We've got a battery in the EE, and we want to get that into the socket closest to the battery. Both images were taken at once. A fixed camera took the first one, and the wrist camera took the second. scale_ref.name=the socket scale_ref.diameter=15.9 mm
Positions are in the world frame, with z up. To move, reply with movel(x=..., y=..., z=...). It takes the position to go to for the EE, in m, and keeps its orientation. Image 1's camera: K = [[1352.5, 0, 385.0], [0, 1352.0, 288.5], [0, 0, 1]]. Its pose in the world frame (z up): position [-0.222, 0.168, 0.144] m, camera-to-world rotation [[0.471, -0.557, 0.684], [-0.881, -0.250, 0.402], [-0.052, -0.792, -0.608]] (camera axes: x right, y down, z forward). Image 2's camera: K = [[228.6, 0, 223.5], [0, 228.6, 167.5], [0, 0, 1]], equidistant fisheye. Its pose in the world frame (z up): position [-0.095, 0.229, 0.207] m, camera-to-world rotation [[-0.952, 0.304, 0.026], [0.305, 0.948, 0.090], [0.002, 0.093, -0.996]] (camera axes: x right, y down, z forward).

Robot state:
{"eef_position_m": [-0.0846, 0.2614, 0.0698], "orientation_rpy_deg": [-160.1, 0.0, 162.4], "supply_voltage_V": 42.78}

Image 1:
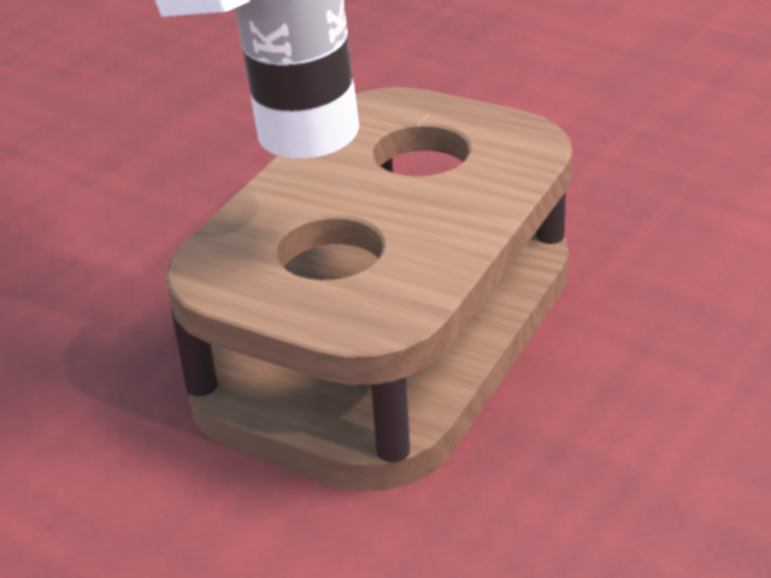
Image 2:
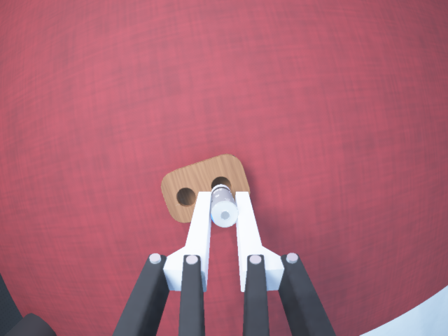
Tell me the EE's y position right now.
0.2614 m
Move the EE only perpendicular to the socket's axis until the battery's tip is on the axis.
movel(x=-0.0853, y=0.2593, z=0.0698)
